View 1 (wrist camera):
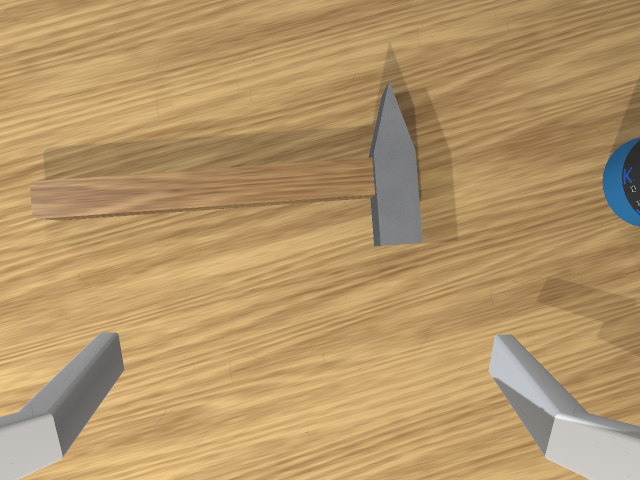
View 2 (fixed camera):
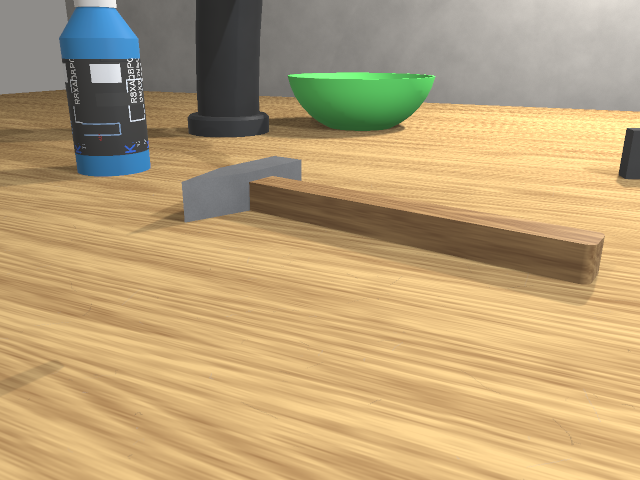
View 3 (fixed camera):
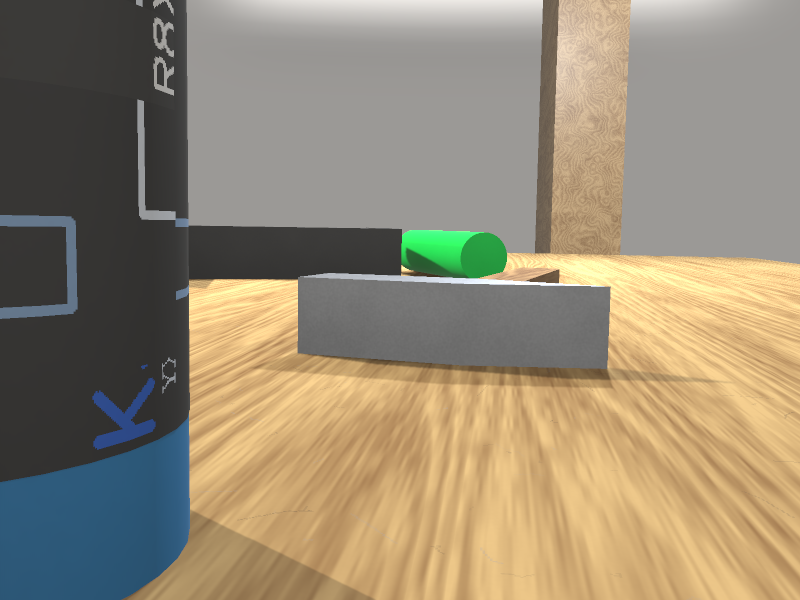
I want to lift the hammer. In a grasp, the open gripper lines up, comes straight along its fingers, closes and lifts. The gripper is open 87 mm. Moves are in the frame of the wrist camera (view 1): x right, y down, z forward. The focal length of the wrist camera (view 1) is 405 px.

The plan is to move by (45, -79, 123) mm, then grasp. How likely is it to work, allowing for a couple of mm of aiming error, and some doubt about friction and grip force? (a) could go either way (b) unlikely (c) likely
c
